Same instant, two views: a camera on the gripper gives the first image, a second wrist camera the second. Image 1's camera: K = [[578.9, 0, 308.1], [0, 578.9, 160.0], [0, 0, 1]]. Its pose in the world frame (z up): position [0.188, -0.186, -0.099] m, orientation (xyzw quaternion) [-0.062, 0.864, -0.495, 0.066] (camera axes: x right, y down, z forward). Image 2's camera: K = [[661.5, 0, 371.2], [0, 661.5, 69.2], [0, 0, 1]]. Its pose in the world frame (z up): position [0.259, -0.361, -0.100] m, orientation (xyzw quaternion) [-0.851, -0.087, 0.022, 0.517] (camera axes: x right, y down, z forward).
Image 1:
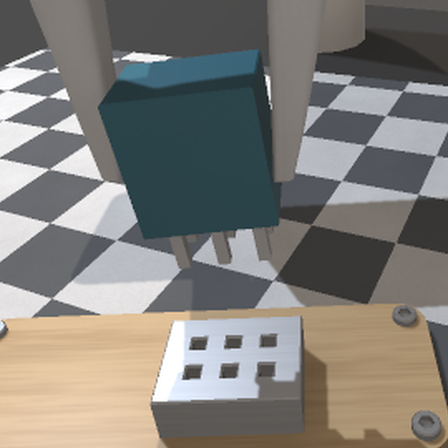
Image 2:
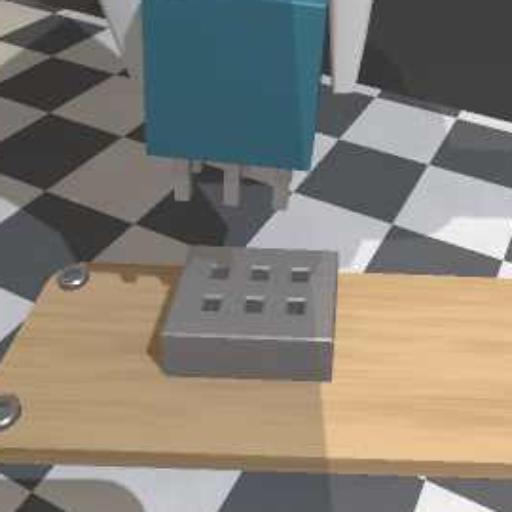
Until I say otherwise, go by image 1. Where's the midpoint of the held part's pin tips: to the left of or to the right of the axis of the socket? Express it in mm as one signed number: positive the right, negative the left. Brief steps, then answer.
Lower end at [227, 247], socket at [231, 355]
Gap along the axis ≈ 27.6 mm
Pushed straight in, it lands at [242, 342]
Its miss has a component of 13.2 px to the right
Scale that way ≈ 4.52 px/mm
Offset = 13.2 / 4.52 = 2.9 mm
Answer: 2.9
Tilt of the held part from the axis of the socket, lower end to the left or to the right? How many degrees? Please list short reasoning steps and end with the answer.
Lower end at [227, 247]
30 mm back along its center line: [194, 117]
If it were straight, that would be at [207, 114]
The difference has a component of 13.0 px to the left
At about 5.72 px/mm, that's 13.0 / 5.72 = 2.3 mm
Its upper end leans asin(2.3 / 30) = 4° that way, so its lower end points to the right
Answer: right, 4°
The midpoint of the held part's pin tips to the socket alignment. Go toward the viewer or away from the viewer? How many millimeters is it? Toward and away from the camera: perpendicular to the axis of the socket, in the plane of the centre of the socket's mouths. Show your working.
Image 1: lower end at [227, 247], socket at [231, 355]
Image 2: lower end at [236, 186], socket at [256, 288]
Let g be the gap along the axis, d the offset away from image 1's camera, and s the offset to the right in image 1
s ≈ 2.9 mm
In image 1 it looks 20.8 mm out along the axis: 0.67 g + 0.74 d - 0.01 s = 20.8
In image 2 it looks 17.0 mm out along the axis: 0.7 g - 0.72 d - 0.04 s = 17.0
Solving: g = 27.7 mm, d = 3.1 mm
Answer: toward, 3.1 mm
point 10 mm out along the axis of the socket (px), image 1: [225, 323]
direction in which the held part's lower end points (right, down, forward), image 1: [0.12, 0.84, 0.52]
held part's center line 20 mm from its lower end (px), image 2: [240, 83]
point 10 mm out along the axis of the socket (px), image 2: [255, 249]
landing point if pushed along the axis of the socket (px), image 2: [242, 302]
